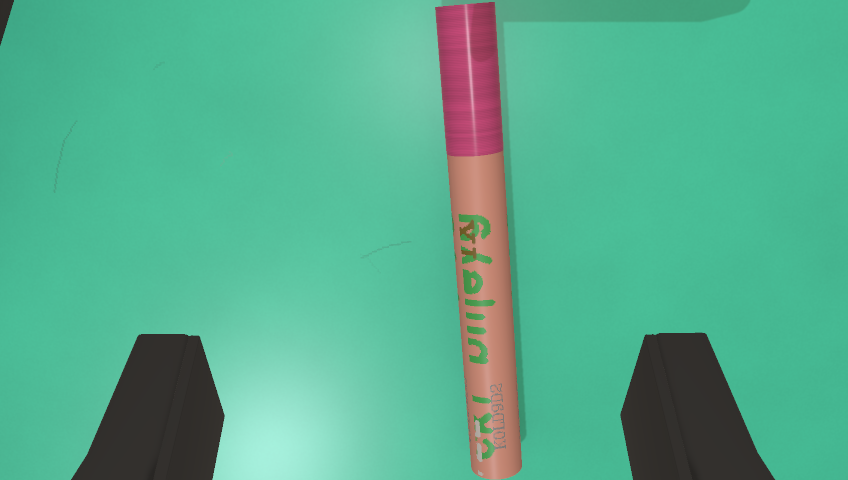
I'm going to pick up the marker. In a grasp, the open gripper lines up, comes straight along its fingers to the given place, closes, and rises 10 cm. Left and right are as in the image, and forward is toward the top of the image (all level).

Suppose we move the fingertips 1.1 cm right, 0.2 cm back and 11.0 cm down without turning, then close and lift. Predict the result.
It's held firmly, and lifts cleanly.

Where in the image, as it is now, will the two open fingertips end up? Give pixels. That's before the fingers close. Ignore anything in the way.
(345, 219) and (572, 218)

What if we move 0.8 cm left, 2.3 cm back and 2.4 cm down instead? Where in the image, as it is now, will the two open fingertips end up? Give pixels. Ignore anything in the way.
(210, 435) and (550, 434)

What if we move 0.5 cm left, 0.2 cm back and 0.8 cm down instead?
(197, 367) and (590, 366)
